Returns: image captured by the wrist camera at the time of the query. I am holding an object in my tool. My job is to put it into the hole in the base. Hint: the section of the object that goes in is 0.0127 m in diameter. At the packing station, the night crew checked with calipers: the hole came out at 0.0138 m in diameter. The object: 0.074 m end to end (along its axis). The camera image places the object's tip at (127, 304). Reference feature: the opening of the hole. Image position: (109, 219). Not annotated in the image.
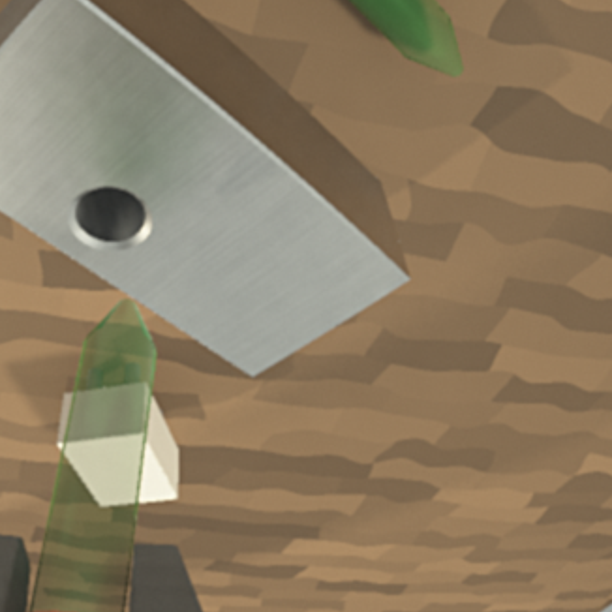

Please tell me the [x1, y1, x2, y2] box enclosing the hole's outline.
[74, 191, 145, 246]

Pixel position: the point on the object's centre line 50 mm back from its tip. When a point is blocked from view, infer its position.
(86, 552)

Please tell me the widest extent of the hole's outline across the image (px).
72 px

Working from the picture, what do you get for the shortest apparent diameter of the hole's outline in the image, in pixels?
55 px

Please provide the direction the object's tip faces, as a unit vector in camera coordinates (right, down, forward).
[0.12, -0.68, 0.72]

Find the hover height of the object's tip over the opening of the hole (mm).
14.6 mm

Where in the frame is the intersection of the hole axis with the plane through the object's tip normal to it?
(103, 272)

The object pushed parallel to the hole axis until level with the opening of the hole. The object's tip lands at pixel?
(131, 250)

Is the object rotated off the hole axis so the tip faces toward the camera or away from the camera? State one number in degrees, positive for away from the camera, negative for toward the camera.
1

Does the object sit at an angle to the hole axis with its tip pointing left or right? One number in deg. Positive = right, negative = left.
3

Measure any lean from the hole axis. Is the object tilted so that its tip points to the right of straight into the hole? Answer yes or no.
yes

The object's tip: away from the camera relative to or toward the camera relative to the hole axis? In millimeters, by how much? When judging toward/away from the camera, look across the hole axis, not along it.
away, 7.5 mm

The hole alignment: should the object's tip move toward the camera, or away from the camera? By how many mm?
toward, 7.5 mm
